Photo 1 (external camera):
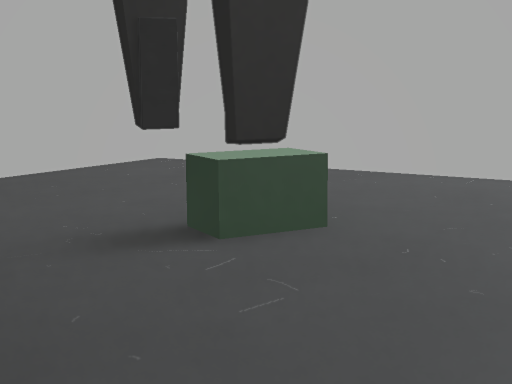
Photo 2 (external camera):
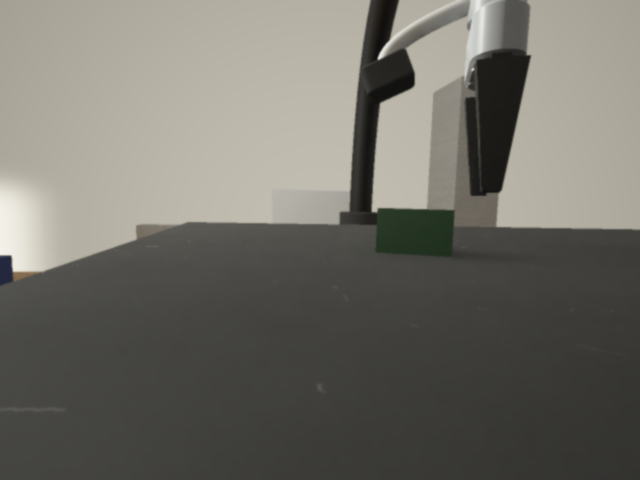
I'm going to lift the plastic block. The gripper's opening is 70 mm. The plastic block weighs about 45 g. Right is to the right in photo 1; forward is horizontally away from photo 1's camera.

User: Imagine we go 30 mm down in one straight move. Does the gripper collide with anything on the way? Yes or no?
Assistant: No
